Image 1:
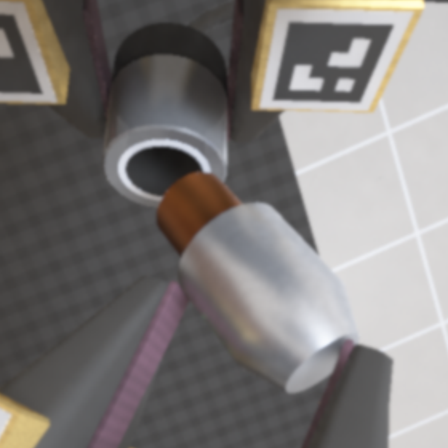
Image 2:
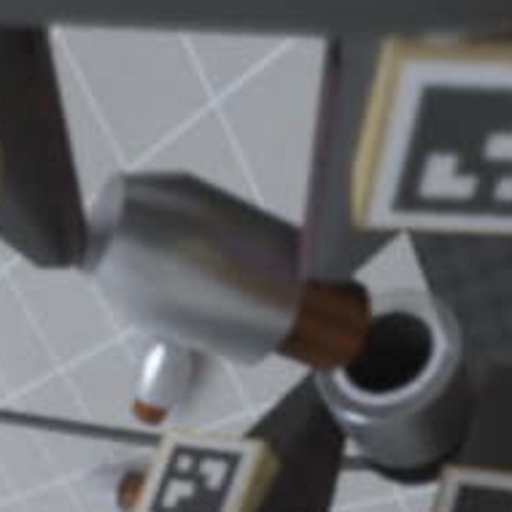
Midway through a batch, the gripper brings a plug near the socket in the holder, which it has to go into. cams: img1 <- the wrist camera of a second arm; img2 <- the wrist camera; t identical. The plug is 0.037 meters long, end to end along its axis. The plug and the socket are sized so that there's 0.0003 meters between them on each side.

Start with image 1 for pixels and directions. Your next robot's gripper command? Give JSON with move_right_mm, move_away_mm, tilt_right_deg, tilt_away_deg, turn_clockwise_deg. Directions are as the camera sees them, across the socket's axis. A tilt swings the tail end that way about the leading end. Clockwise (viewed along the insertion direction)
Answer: {"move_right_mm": -3.6, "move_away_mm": 0.6, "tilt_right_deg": -31, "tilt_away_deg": 14, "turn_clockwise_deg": 0}
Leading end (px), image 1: (184, 198)
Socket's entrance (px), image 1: (164, 173)
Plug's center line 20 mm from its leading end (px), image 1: (251, 278)
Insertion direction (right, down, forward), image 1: [0.03, -0.93, 0.36]
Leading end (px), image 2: (351, 332)
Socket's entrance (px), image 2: (386, 352)
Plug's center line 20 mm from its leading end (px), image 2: (227, 279)
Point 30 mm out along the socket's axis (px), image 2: (318, 207)
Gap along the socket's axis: 5.5 mm
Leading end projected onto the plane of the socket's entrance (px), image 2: (362, 353)
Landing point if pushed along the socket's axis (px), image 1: (185, 172)

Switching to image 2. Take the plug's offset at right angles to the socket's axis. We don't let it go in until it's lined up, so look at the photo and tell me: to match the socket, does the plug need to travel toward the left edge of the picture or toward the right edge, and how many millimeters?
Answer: Toward the right edge, 3.0 mm
